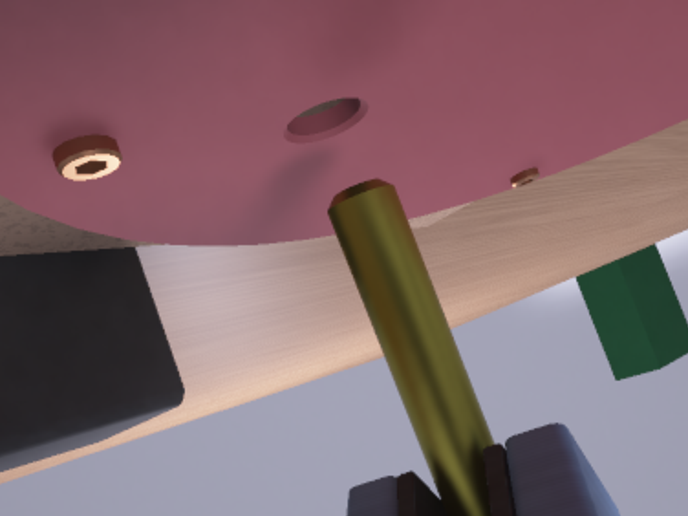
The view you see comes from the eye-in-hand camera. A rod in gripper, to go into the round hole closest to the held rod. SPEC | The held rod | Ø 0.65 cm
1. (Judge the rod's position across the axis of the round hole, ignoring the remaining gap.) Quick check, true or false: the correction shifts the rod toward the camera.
True

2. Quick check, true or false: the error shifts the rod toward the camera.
False

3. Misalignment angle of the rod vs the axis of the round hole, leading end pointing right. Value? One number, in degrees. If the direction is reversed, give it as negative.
-1

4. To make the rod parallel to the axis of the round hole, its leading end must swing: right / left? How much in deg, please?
1 degree right

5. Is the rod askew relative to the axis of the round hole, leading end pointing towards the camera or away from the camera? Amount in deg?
7 degrees towards

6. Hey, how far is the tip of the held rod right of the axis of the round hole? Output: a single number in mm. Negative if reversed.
0.4

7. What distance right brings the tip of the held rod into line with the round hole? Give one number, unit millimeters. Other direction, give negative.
-0.4

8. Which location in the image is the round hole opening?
(326, 121)

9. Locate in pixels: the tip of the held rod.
(356, 188)

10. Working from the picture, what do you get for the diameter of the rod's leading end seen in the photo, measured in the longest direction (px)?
50

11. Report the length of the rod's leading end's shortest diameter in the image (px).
8

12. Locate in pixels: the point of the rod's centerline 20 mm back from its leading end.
(437, 393)

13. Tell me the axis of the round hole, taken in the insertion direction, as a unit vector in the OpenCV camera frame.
[-0.35, -0.94, 0.07]

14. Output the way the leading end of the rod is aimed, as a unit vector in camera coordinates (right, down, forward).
[-0.37, -0.93, -0.05]

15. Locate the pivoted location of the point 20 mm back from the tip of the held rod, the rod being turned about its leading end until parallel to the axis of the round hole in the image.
(434, 397)

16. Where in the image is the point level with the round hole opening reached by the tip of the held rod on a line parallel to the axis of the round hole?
(332, 125)
